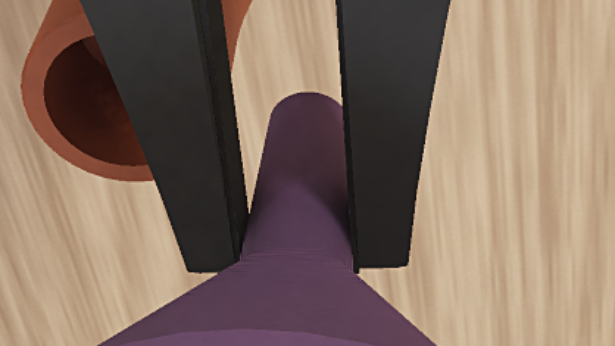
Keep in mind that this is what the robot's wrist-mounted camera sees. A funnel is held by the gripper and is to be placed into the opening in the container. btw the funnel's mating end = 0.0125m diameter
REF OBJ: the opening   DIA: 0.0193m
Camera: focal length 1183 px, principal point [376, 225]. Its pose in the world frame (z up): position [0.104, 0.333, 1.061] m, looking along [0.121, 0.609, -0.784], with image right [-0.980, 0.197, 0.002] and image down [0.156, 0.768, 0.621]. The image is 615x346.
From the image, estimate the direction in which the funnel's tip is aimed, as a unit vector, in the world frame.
[-0.03, -0.04, -1.00]

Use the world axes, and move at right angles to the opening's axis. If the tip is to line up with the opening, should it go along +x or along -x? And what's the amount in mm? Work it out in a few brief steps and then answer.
Move right ≈ -23.0 mm, along [-0.91, 0.42, 0.00]
Move to the far side ≈ 3.2 mm, along [0.42, 0.91, 0.00]
x: -23.0 × -0.91 + 3.2 × 0.42 = 22.3 mm
Answer: +x, 22.3 mm

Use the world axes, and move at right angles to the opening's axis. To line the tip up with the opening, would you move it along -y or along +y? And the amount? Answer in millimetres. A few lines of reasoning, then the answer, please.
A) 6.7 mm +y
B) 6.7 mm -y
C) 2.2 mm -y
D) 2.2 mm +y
Move right ≈ -23.0 mm, along [-0.91, 0.42, 0.00]
Move to the far side ≈ 3.2 mm, along [0.42, 0.91, 0.00]
y: -23.0 × 0.42 + 3.2 × 0.91 = -6.7 mm
Answer: B

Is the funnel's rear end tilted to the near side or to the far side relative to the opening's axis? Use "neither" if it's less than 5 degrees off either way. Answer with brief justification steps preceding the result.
If it were straight, the funnel would be seen about 34° from end-on
It's seen about 37° from end-on
Its rear end leans 37 - 34 = 3° to the far side, so its tip points to the near side
Answer: neither

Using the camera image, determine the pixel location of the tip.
[309, 125]

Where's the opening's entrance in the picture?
[122, 102]

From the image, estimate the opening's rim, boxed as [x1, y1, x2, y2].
[44, 33, 200, 166]

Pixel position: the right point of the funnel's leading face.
[349, 133]

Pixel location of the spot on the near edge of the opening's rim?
[131, 35]

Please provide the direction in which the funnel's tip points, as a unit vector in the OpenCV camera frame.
[0.01, -0.66, 0.75]

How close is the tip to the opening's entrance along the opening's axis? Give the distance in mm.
1.5 mm

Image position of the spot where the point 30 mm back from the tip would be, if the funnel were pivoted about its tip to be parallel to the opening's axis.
[297, 285]

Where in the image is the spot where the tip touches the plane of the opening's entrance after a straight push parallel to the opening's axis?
[310, 118]
